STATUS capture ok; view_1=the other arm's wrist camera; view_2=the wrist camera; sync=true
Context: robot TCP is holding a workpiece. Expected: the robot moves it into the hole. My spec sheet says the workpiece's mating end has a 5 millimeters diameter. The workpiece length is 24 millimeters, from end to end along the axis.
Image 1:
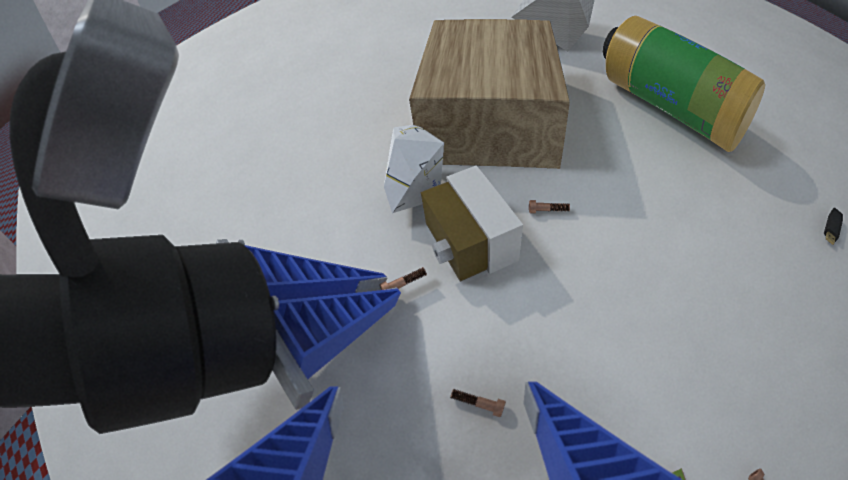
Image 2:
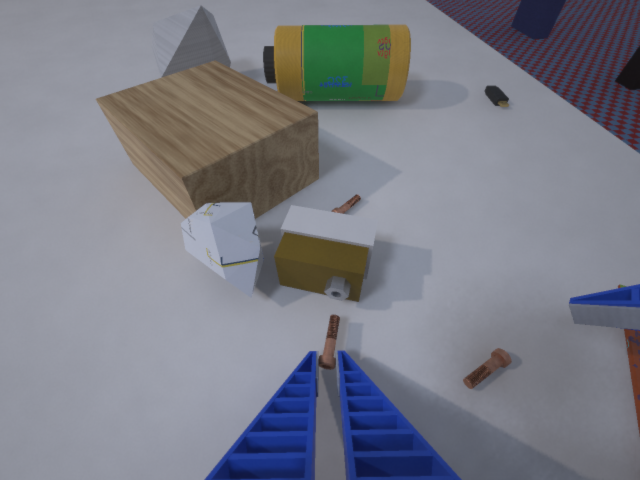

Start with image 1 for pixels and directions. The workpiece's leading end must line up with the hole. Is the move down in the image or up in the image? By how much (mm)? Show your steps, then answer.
Tip at [425, 271], hole at [436, 254]
Gap along the axis ≈ 7.8 mm
Pushed straight in, it lands at [439, 265]
Its miss has a component of 10.8 px down in the image
Scale that way ≈ 2.0 px/mm
Offset = 10.8 / 2.0 = 5.4 mm
Final answer: 5.4 mm up

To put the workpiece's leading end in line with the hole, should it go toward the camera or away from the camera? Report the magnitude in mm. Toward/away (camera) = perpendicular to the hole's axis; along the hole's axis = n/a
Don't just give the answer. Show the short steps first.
Image 1: tip at [425, 271], hole at [436, 254]
Image 2: tip at [335, 316], hole at [336, 294]
Let g be the gap along the axis, d the offset away from image 1's camera, and s the offset downward in image 1
s ≈ 5.4 mm
In image 1 it looks 8.6 mm out along the axis: 0.98 g + 0.17 d = 8.6
In image 2 it looks 2.1 mm across the axis (right is positive): -0.48 d + 0.88 s = 2.1
Solving: g = 7.8 mm, d = 5.5 mm
Final answer: 5.5 mm toward
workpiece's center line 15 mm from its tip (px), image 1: [398, 283]
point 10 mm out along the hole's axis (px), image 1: [418, 262]
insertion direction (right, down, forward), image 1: [0.91, -0.38, 0.16]
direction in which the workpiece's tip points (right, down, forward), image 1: [0.89, -0.41, 0.20]
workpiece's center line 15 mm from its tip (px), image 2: [329, 347]
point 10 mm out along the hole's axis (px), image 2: [331, 313]
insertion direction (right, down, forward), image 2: [0.24, -0.75, 0.62]
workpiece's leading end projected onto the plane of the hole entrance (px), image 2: [338, 302]

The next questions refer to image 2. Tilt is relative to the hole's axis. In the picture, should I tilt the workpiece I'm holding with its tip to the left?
No

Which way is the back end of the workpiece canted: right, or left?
It's canted right.
